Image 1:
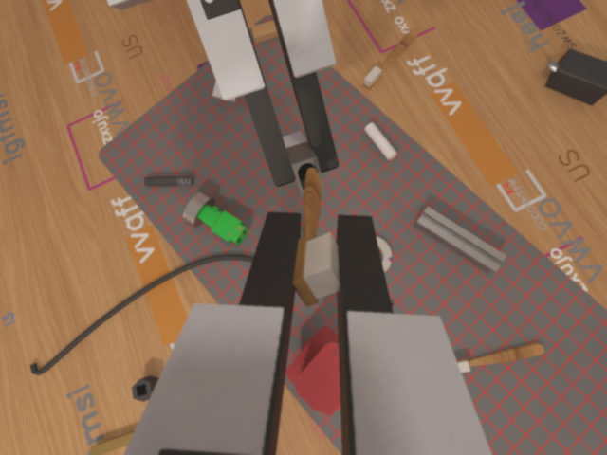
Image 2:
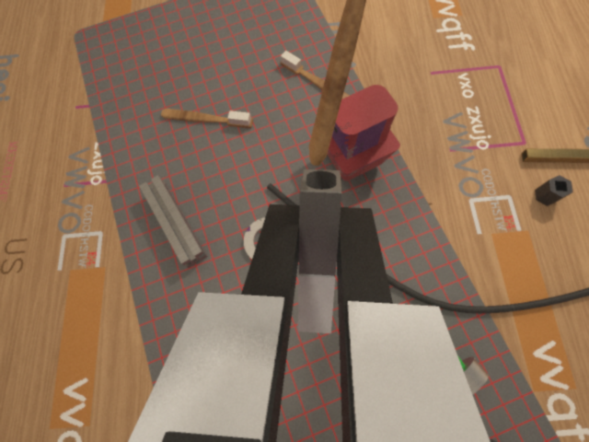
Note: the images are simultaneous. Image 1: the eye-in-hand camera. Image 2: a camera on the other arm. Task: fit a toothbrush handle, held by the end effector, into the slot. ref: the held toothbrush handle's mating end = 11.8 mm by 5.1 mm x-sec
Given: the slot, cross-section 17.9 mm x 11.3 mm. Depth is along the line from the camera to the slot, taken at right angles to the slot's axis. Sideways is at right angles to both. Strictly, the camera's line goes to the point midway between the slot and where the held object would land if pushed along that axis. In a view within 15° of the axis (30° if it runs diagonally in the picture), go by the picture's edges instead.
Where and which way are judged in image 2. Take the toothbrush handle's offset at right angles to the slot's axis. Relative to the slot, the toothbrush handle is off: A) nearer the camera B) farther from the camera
A

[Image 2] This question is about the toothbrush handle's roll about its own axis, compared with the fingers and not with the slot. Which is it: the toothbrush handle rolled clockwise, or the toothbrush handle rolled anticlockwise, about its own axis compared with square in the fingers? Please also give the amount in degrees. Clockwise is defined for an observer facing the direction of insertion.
28° anticlockwise

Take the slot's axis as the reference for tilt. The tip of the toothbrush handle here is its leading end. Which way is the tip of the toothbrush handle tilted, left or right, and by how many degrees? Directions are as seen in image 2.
Left, 12 degrees

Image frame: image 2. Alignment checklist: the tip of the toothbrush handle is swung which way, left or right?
left

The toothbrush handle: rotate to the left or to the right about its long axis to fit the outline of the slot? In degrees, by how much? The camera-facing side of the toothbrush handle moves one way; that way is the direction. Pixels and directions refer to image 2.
11° left

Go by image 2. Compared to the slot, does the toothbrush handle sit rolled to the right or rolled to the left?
right

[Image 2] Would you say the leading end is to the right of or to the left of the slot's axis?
left

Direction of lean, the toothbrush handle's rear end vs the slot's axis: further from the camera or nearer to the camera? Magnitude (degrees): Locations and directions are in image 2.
0°
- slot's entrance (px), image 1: (309, 178)
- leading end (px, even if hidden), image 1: (314, 174)
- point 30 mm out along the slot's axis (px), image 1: (319, 197)
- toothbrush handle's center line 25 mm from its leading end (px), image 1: (312, 193)
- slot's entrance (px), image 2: (321, 179)
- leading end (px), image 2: (314, 161)
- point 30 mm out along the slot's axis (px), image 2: (324, 95)
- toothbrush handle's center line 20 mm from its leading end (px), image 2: (329, 104)
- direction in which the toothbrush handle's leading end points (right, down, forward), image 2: [-0.21, 0.84, 0.49]
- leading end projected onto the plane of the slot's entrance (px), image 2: (313, 183)
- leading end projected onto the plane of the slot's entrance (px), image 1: (311, 170)

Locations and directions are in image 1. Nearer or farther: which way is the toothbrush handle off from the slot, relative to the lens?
Nearer

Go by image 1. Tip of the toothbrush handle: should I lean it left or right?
Left.

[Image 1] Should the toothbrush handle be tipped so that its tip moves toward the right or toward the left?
Its tip should move toward the left.
